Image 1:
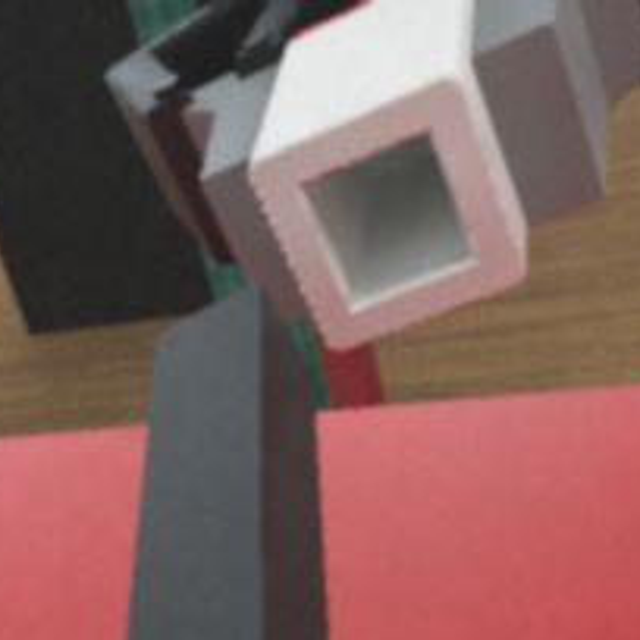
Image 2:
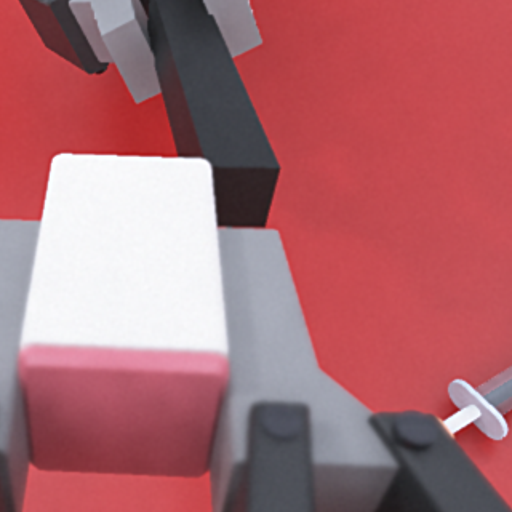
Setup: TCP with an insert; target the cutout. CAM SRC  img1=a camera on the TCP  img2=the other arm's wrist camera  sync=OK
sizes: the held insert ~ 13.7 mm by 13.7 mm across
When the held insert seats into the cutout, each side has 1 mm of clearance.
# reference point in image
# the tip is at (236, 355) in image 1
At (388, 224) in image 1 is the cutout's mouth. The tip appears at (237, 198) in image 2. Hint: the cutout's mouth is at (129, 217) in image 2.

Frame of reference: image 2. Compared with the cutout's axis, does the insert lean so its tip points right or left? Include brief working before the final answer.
Tip at (237, 198)
50 mm back along its center line: (195, 77)
If it were straight, that would be at (220, 67)
The difference has a component of 25.0 px left
At about 4.26 px/mm, that's 25.0 / 4.26 = 5.9 mm
Its tail end leans asin(5.9 / 50) = 7° that way, so its tip points right
Answer: Right

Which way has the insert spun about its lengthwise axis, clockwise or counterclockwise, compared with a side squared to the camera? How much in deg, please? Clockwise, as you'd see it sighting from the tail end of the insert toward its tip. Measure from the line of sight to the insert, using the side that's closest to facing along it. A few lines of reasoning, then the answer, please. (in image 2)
Across its tip, its midline runs from (201, 197) to (272, 198)
Square to the camera, that would run from (202, 210) to (272, 185)
So it's rolled about 25° counterclockwise
Answer: 25° counterclockwise

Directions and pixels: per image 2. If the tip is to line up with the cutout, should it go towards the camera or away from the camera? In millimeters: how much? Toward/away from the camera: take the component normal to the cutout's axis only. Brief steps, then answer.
Image 2: tip at (237, 198), cutout at (129, 217)
Image 1: tip at (236, 355), cutout at (388, 224)
Let g be the gap along the axis, d the offset away from image 2's camera, and s the offset to the right in image 2
s ≈ 19.5 mm
In image 2 it looks 4.4 mm out along the axis: 0.63 g - 0.77 d + 0.09 s = 4.4
In image 1 it looks 16.2 mm out along the axis: 0.39 g + 0.85 d + 0.35 s = 16.2
Solving: g = 11.3 mm, d = 5.8 mm
Answer: 5.8 mm towards

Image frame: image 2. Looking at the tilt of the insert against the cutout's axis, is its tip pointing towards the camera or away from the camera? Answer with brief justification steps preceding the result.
Tip at (237, 198)
50 mm back along its center line: (195, 77)
If it were straight, that would be at (220, 67)
The difference has a component of 6.5 px away from the camera
At about 3.86 px/mm, that's 6.5 / 3.86 = 1.7 mm
Its tail end leans asin(1.7 / 50) = 2° that way, so its tip points towards the camera
Answer: Towards

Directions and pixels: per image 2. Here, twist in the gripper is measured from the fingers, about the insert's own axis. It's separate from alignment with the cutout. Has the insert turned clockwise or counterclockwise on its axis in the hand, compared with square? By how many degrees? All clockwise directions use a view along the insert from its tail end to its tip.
30° counterclockwise
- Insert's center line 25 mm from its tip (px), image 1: (234, 469)
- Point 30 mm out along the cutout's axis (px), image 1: (372, 347)
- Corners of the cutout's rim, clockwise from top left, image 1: (300, 188), (428, 133), (475, 258), (352, 306)
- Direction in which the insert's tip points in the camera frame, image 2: [0.07, 0.67, -0.74]
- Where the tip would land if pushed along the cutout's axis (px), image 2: (242, 237)
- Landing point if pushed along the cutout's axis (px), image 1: (248, 311)

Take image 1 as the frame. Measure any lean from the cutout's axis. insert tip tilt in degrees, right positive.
-7

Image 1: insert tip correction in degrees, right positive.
7
